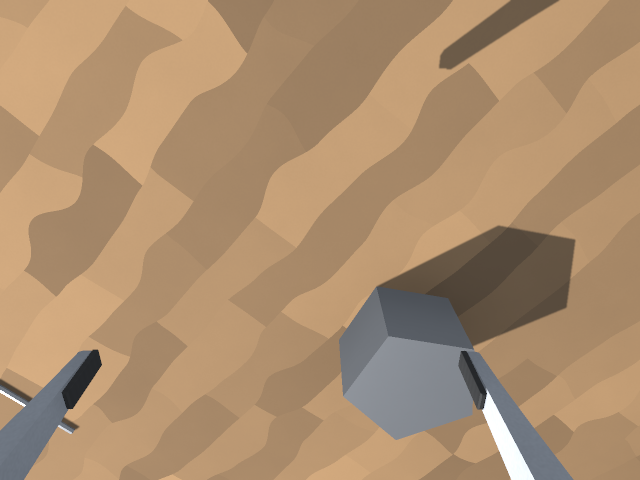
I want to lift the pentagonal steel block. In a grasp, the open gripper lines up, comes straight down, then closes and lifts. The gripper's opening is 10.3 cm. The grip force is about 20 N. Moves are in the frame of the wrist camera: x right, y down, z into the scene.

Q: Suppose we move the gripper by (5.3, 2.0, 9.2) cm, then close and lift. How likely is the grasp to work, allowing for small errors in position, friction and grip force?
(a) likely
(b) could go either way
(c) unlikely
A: a
